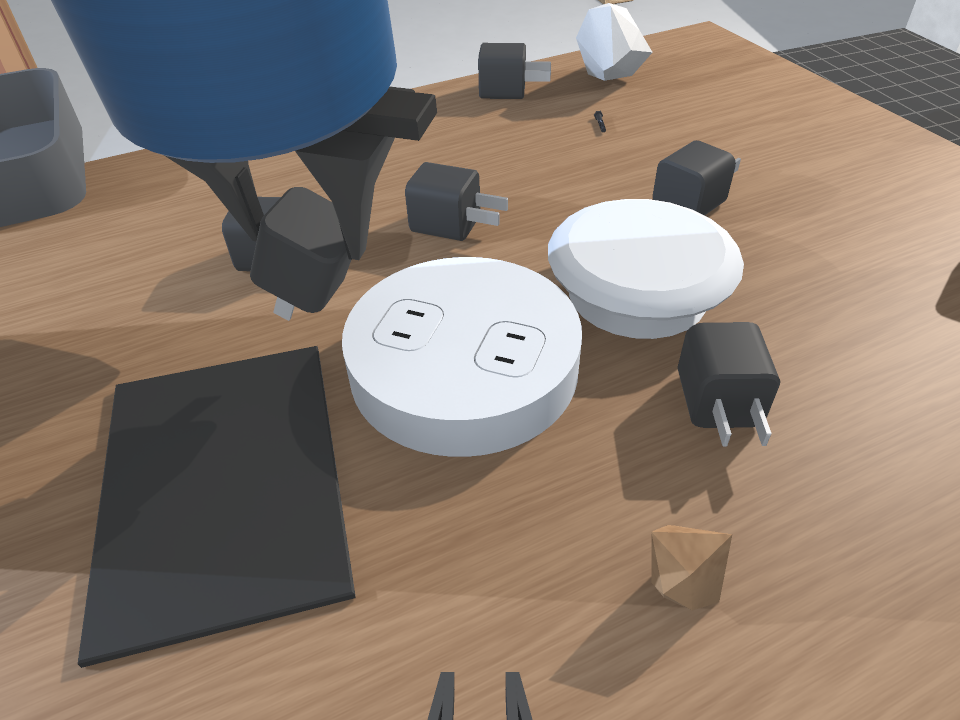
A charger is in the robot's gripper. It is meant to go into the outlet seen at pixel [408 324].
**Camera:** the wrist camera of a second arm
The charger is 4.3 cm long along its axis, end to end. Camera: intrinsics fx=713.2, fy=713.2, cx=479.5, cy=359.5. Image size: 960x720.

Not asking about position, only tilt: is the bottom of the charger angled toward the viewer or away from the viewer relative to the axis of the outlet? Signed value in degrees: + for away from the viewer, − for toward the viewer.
14
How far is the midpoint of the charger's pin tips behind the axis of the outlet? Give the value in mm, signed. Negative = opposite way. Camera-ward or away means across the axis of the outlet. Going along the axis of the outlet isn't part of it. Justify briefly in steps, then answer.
Bottom at (290, 305), outlet at (408, 324)
Gap along the axis ≈ 10.2 mm
Pushed straight in, it lands at (296, 325)
Its miss has a component of 19.1 px away from the viewer
Scale that way ≈ 1.76 px/mm
Offset = 19.1 / 1.76 = 10.9 mm
Final answer: 10.9
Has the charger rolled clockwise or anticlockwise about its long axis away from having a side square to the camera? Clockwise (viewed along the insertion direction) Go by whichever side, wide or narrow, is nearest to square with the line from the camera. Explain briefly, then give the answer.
Across its bottom, its midline runs from (282, 300) to (298, 309)
Square to the camera, that would run from (281, 302) to (299, 307)
So it's rolled about 17° clockwise
Final answer: Clockwise
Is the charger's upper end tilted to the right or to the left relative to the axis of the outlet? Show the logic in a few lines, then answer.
Bottom at (290, 305)
30 mm back along its center line: (306, 249)
If it were straight, that would be at (271, 236)
The difference has a component of 32.0 px to the right
At about 3.08 px/mm, that's 32.0 / 3.08 = 10.4 mm
Its upper end leans asin(10.4 / 30) = 20° that way, so its bottom points to the left
Final answer: Right
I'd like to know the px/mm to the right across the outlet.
2.7
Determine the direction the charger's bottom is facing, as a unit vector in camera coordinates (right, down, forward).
[-0.37, 0.56, 0.74]
